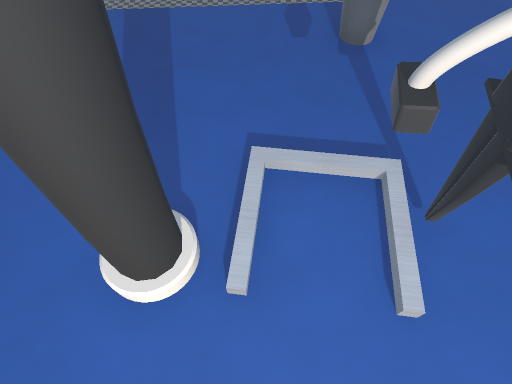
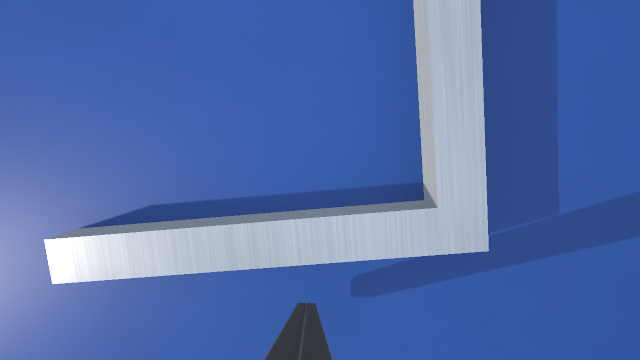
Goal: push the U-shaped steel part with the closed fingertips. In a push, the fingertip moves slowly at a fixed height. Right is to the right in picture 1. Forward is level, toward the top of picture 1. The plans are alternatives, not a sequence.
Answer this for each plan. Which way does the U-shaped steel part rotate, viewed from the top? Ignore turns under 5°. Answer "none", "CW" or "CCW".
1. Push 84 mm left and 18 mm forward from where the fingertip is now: none
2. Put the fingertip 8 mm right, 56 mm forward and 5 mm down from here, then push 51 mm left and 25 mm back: none
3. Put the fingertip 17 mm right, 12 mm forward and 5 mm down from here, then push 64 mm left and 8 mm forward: none
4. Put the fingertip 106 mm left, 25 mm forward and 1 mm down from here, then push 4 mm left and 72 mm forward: none
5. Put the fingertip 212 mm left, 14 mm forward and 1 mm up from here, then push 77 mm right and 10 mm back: CCW
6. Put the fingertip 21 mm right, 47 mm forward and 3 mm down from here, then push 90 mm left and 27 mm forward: CCW
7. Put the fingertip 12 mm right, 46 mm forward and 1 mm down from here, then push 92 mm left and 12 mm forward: CCW
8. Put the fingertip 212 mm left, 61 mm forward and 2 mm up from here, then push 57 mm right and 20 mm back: none
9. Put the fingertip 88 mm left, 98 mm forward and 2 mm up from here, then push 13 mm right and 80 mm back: CW
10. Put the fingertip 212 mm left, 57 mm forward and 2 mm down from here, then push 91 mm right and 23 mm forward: CW
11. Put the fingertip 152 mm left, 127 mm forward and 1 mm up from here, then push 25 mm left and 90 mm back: CCW
